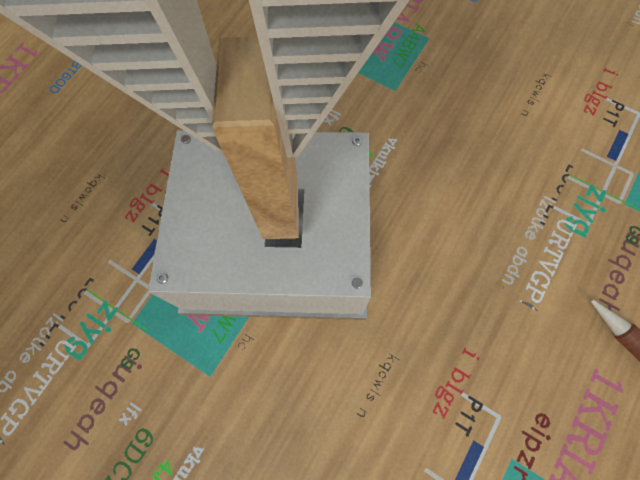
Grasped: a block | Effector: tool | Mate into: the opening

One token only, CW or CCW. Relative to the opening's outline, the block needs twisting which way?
CW
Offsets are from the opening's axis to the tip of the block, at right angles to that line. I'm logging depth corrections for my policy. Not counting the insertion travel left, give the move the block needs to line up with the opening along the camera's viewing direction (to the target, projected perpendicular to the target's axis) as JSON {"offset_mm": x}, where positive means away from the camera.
{"offset_mm": 1.6}
